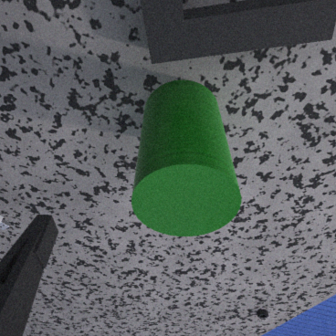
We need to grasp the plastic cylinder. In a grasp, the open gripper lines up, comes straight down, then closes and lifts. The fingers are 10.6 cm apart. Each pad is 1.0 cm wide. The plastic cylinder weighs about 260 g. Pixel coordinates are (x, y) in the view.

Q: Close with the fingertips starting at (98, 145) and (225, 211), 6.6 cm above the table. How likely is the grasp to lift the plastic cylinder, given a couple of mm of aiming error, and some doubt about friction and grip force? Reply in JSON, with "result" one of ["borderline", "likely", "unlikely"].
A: {"result": "borderline"}
